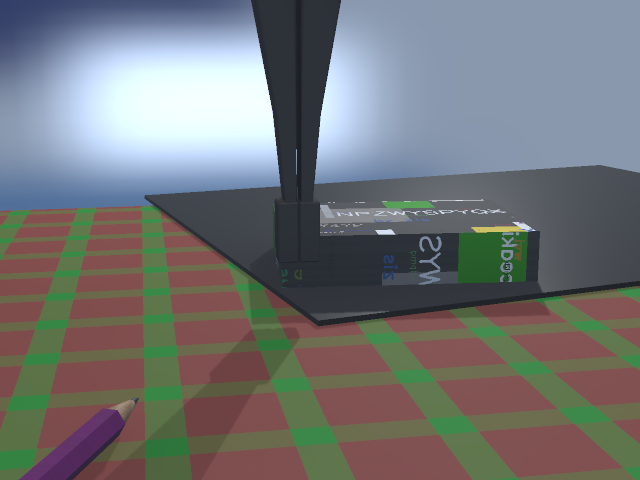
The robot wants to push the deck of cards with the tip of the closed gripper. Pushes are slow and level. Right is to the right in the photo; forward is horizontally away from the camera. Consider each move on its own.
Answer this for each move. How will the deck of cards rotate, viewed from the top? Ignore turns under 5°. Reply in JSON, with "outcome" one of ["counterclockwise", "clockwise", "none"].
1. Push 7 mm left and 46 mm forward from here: {"outcome": "clockwise"}
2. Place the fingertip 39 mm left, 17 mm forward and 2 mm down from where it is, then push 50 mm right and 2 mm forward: {"outcome": "counterclockwise"}
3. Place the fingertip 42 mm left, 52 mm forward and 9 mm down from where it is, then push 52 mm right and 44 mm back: {"outcome": "counterclockwise"}
